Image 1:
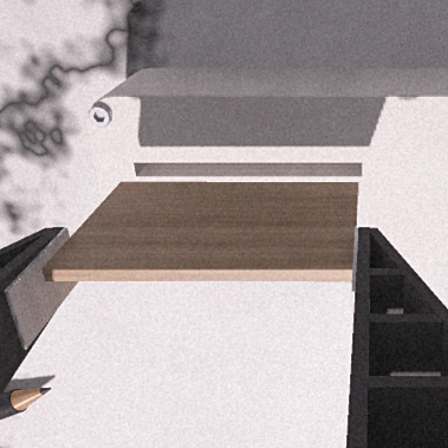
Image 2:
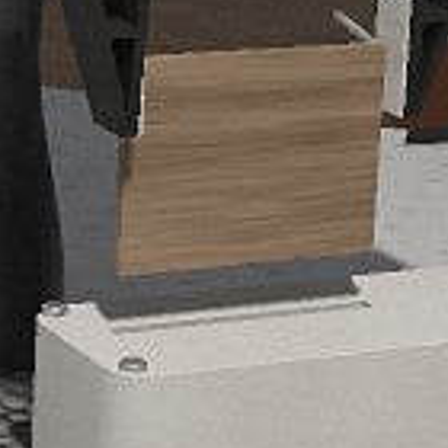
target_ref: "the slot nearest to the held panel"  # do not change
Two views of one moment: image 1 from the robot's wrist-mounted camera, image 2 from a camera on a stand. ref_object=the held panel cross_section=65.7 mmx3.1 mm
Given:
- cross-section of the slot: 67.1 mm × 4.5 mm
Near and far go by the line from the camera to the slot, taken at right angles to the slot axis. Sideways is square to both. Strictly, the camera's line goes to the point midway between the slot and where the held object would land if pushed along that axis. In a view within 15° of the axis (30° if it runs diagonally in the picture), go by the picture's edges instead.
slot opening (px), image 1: (248, 169)
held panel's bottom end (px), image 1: (240, 186)
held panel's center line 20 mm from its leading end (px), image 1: (225, 216)
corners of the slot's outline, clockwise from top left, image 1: (133, 162), (362, 162), (362, 176), (136, 176)
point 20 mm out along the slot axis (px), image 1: (236, 196)
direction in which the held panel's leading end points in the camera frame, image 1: [0.00, -0.49, 0.87]
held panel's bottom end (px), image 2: (245, 262)
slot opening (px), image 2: (243, 317)
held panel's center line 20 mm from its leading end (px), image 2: (250, 178)
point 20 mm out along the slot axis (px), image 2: (247, 234)
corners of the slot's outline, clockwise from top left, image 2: (106, 328), (364, 301), (373, 306), (115, 334)
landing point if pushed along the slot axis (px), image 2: (242, 317)
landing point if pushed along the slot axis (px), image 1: (248, 169)
